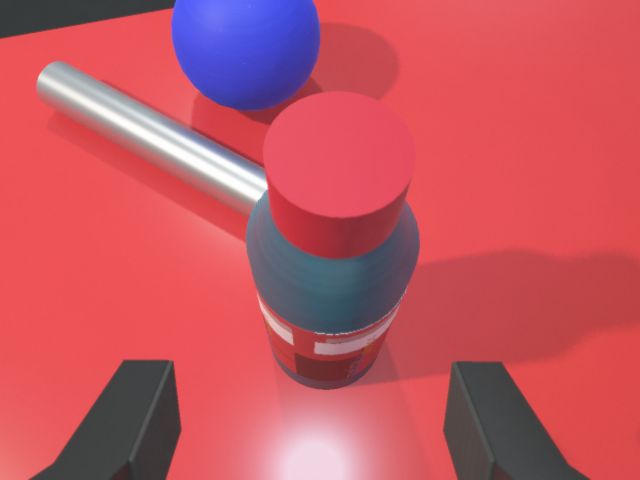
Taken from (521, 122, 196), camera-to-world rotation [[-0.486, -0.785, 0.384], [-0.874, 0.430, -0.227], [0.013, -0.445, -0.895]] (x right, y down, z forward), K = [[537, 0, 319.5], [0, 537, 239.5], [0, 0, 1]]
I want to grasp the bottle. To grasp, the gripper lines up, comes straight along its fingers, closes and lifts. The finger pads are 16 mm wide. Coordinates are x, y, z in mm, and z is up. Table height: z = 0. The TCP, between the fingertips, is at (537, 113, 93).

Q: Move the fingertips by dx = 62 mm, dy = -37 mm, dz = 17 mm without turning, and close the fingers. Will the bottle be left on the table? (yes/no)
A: yes
